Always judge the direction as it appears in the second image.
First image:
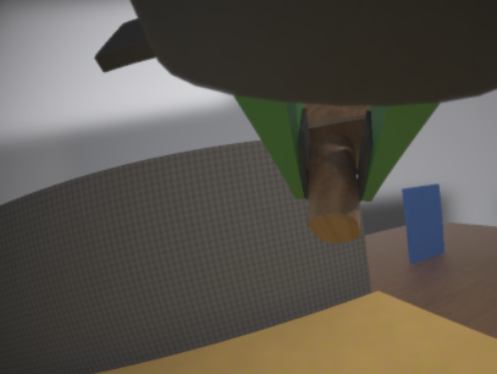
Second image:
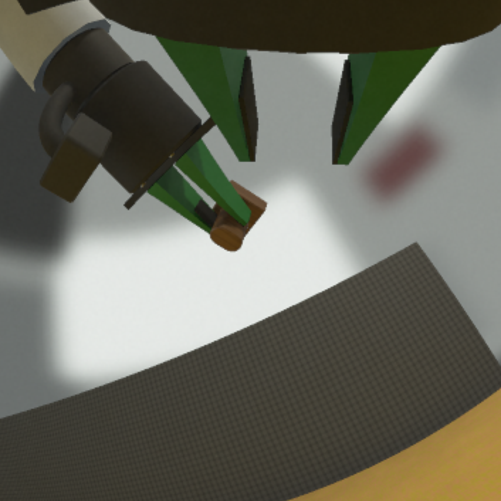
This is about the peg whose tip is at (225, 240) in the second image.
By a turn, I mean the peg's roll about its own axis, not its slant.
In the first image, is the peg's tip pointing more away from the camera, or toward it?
Toward
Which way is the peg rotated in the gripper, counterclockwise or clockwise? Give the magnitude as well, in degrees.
Counterclockwise, 15 degrees
